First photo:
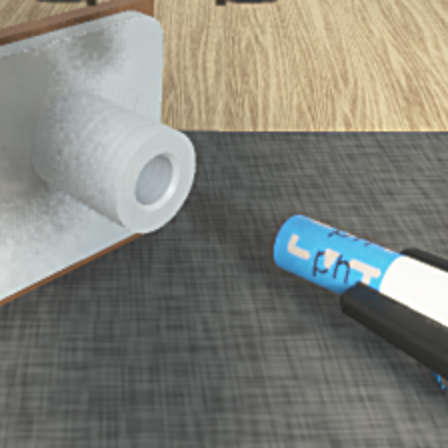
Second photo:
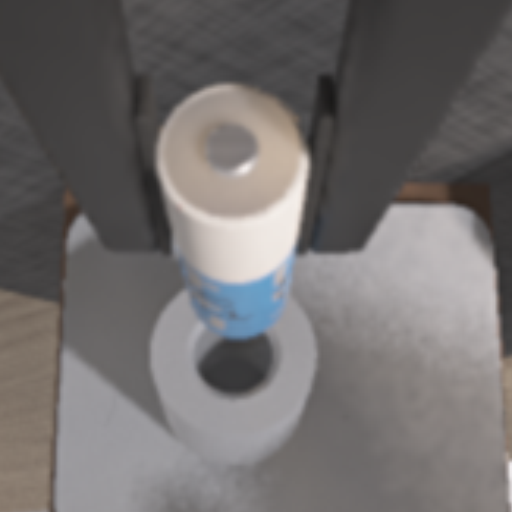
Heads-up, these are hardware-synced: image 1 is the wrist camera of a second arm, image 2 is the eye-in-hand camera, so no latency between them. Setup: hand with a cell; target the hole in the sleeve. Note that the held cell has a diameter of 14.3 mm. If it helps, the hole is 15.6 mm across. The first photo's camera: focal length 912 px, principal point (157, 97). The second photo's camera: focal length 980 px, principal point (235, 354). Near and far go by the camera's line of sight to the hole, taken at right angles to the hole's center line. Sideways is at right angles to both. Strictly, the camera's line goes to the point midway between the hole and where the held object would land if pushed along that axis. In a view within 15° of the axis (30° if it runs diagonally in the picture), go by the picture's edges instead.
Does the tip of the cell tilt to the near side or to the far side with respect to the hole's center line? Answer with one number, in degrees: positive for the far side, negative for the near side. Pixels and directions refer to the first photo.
2
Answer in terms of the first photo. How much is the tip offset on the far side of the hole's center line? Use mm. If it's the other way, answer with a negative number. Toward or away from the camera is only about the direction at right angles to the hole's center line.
-3
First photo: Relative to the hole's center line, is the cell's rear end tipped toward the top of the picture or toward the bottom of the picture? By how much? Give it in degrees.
up, 4°
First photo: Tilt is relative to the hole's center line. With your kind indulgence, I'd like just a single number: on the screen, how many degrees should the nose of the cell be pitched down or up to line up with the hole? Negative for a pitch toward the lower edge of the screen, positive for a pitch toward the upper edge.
+4°
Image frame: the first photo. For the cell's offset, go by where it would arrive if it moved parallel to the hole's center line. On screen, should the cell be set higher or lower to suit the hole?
lower
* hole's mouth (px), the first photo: (157, 182)
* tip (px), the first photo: (290, 241)
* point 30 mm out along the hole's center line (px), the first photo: (235, 223)
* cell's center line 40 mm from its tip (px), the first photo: (434, 302)
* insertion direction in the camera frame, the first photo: [-0.70, -0.30, 0.65]
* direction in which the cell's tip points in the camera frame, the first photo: [-0.71, -0.24, 0.66]
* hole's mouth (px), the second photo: (233, 353)
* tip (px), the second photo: (238, 289)
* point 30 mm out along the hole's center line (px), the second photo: (233, 305)
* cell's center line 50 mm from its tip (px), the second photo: (232, 152)
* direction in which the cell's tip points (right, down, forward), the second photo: [0.01, 0.19, 0.98]
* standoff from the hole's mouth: 48 mm
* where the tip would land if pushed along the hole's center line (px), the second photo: (236, 370)
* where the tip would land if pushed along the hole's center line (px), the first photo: (156, 172)
